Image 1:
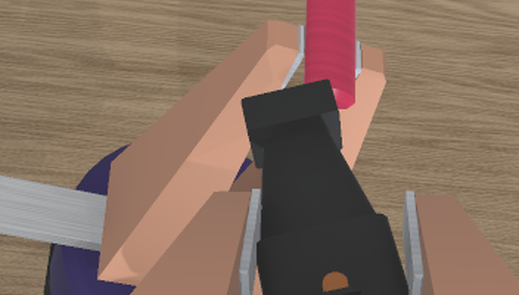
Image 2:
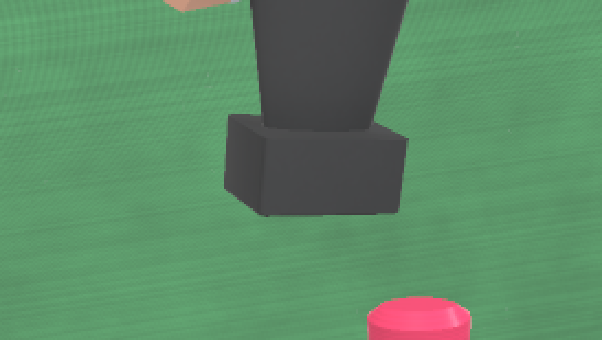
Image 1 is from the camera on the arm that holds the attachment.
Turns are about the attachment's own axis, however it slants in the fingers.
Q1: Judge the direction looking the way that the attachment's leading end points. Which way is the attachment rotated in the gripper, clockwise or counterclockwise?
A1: counterclockwise
